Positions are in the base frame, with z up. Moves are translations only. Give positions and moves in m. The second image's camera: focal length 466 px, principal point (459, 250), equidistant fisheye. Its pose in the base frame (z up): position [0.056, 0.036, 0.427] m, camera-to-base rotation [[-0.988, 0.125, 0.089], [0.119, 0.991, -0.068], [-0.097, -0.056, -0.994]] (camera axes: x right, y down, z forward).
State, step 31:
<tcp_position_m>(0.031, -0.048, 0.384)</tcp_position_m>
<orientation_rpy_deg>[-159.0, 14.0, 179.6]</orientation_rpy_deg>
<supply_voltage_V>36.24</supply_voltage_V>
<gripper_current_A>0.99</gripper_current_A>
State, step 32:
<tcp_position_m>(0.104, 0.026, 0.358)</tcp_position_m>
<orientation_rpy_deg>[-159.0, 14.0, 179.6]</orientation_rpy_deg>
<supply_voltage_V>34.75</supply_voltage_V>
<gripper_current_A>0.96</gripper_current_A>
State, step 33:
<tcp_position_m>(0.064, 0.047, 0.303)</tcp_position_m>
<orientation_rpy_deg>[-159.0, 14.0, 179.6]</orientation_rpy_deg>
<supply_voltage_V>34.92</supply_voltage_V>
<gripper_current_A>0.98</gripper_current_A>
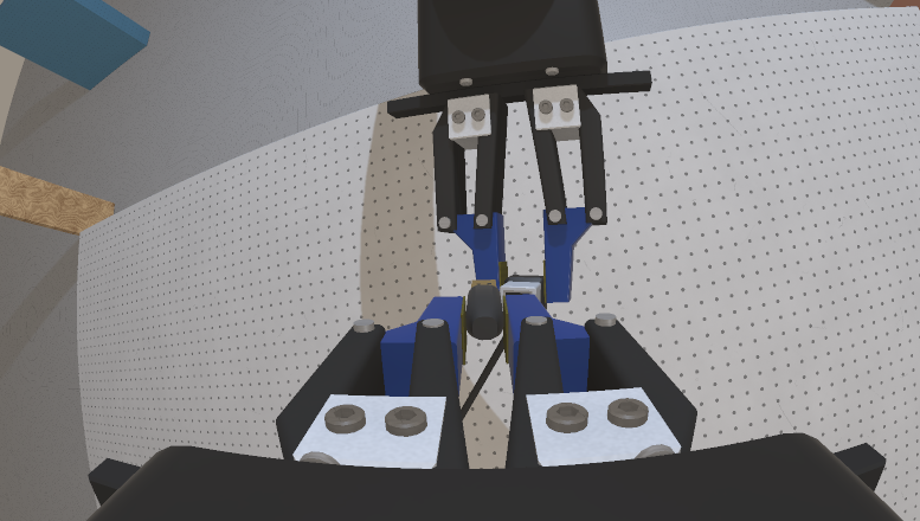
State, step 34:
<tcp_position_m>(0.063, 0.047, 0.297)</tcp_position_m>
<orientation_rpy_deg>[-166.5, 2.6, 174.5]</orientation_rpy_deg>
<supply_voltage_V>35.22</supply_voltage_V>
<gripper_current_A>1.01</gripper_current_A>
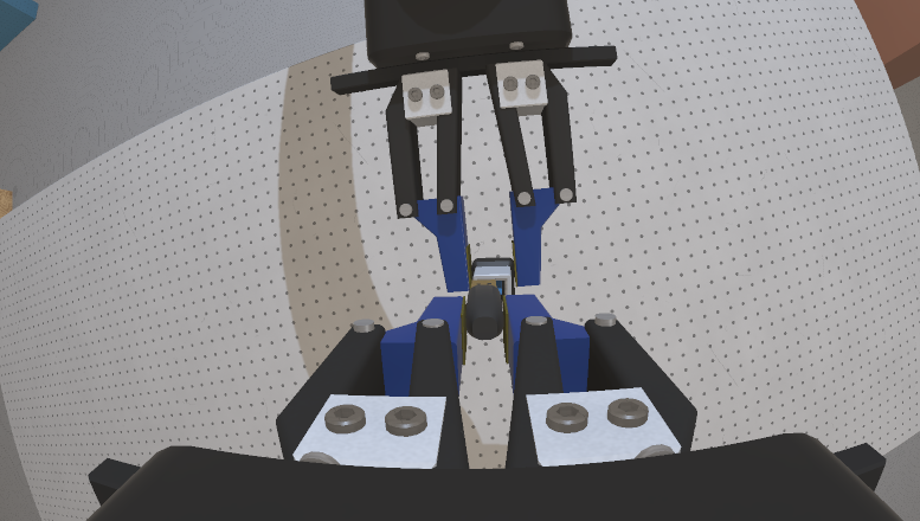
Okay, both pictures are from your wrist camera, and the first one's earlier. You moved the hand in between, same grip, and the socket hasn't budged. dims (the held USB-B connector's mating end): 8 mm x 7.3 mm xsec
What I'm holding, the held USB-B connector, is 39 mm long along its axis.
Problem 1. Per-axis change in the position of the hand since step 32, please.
(-0.041, 0.021, -0.061)

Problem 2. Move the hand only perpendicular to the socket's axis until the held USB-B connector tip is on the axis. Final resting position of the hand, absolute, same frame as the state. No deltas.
(0.060, 0.049, 0.297)
